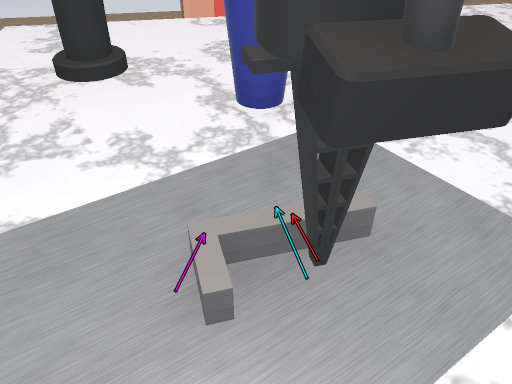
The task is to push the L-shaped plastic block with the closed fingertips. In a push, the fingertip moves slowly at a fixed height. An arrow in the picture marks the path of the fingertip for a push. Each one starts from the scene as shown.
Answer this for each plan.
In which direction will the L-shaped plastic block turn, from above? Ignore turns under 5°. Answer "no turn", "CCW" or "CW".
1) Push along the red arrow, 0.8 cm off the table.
CCW
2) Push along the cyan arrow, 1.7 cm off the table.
CCW
